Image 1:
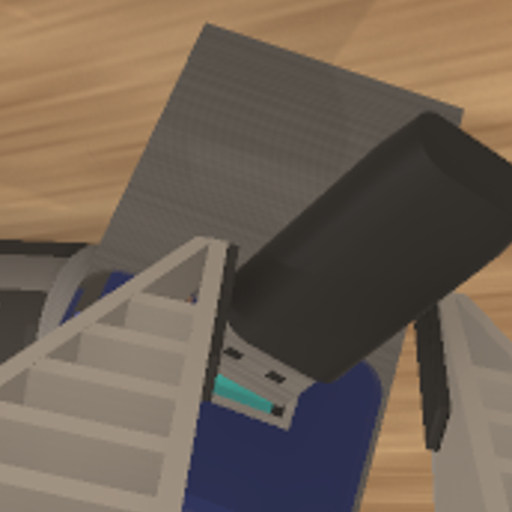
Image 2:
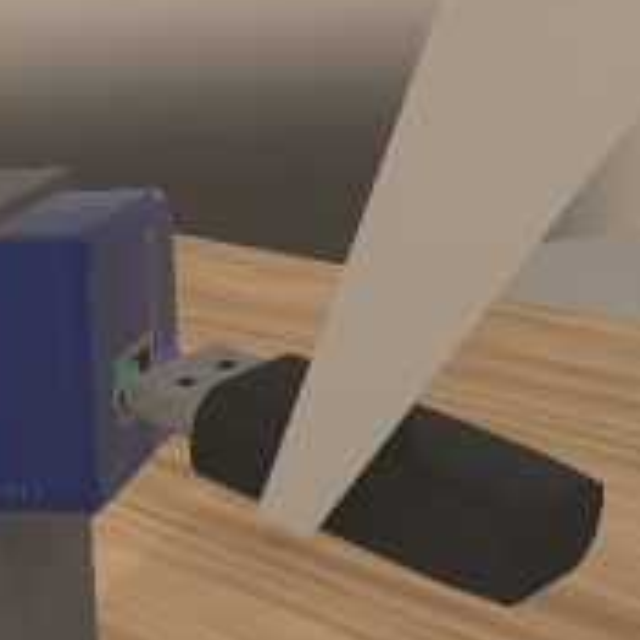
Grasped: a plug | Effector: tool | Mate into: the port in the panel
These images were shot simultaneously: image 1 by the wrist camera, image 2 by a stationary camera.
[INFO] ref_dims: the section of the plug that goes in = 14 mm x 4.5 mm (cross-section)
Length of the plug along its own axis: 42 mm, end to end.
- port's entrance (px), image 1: (231, 380)
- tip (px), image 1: (234, 367)
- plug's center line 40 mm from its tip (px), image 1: (464, 178)
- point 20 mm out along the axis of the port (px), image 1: (255, 296)
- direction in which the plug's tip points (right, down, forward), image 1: [-0.59, 0.61, 0.52]
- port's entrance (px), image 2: (134, 380)
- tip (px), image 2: (168, 380)
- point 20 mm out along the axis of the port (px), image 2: (344, 378)
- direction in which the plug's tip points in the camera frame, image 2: [-0.71, -0.37, 0.60]
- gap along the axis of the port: 3 mm
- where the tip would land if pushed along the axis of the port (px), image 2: (134, 380)
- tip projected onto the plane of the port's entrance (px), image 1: (231, 380)
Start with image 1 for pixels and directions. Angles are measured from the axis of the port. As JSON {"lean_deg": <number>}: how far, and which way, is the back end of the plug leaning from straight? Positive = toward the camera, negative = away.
{"lean_deg": -15}
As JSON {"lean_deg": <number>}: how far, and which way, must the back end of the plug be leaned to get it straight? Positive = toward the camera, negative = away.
{"lean_deg": 15}
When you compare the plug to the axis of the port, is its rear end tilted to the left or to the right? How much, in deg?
right, 26°
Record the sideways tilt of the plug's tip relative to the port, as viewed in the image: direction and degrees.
Left, 26°
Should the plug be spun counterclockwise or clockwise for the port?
Clockwise
